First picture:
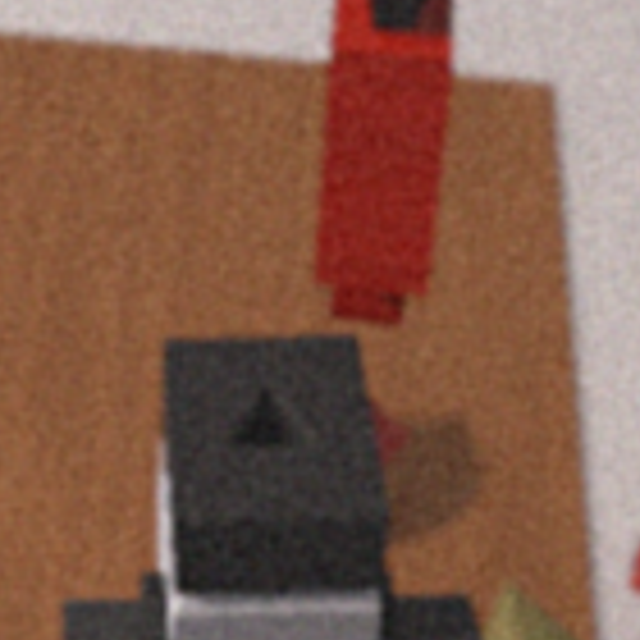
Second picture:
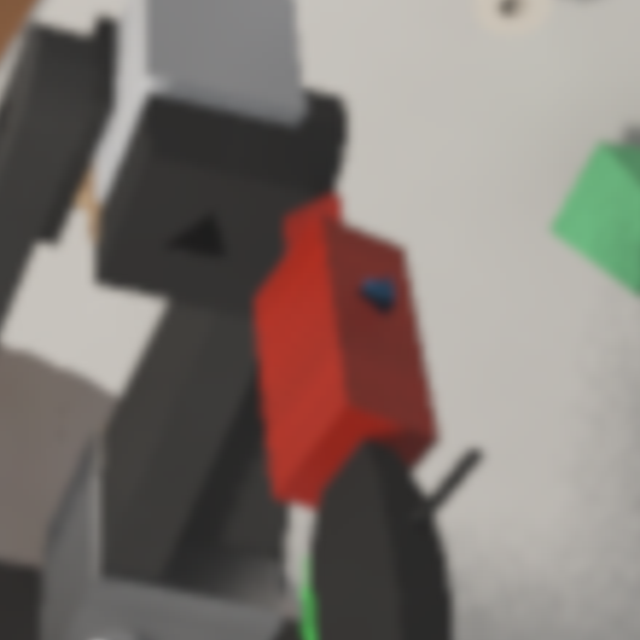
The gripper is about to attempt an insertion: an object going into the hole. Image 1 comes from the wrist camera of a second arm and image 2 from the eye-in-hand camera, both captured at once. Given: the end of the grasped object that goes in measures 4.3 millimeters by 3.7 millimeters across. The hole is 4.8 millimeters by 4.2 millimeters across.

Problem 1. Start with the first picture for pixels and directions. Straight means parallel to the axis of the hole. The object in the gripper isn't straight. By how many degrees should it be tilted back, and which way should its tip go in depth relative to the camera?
3°, tip away from the camera

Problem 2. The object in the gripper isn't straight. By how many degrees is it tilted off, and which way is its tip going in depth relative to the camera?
3°, tip toward the camera

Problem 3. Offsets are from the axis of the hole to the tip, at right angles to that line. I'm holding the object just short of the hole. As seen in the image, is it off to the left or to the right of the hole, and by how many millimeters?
To the right, 5 mm

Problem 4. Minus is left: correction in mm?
-5 mm

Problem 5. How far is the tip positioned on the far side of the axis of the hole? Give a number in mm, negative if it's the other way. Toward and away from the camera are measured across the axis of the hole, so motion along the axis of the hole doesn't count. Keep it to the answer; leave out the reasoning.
7

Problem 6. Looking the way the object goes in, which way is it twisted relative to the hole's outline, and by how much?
Clockwise, 11°

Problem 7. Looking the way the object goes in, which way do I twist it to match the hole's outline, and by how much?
Counterclockwise, 11°

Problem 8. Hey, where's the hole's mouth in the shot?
(270, 423)

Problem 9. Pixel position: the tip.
(366, 308)

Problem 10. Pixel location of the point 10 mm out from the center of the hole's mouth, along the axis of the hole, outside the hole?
(277, 302)

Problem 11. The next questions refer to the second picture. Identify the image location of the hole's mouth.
(201, 240)

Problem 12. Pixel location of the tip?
(321, 216)

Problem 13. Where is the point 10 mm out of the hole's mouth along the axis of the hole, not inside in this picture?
(205, 350)

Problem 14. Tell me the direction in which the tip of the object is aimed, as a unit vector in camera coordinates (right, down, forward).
[-0.04, -0.51, 0.86]

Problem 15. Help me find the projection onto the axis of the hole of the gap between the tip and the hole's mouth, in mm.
2 mm

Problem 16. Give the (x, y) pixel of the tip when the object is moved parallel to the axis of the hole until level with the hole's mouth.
(319, 194)

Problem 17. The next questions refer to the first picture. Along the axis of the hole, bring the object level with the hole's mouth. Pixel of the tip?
(364, 332)

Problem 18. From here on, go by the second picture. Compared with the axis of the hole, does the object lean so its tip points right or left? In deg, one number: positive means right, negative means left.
-2
